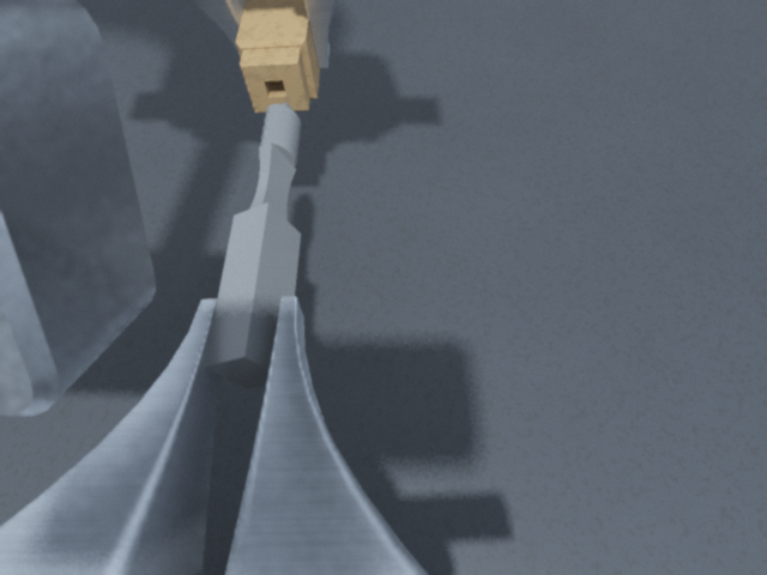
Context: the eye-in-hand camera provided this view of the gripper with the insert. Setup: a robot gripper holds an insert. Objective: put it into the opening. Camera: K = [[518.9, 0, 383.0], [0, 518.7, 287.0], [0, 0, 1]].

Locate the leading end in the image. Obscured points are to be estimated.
(285, 106)
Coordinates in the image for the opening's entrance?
(275, 89)
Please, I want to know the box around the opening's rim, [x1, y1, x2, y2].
[263, 80, 286, 97]
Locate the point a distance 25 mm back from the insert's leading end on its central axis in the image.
(274, 184)
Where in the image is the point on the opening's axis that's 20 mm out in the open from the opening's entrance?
(265, 146)
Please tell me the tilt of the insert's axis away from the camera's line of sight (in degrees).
39 degrees
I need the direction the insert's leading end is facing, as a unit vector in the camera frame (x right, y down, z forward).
[-0.01, -0.84, 0.54]
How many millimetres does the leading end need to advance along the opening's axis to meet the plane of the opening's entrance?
6 mm
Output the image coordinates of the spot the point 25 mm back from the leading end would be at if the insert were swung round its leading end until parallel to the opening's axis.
(274, 184)
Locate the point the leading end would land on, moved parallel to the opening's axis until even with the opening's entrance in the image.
(288, 89)
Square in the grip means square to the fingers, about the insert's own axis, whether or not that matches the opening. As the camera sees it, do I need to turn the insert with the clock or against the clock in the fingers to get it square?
with
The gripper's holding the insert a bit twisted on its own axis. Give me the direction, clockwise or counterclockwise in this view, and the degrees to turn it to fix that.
Clockwise, 24°
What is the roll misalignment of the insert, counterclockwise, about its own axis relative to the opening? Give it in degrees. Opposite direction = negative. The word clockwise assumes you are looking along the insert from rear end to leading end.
24
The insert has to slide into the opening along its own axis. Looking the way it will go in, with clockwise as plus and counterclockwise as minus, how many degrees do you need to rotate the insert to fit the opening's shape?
+24°
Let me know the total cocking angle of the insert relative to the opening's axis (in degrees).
0 degrees
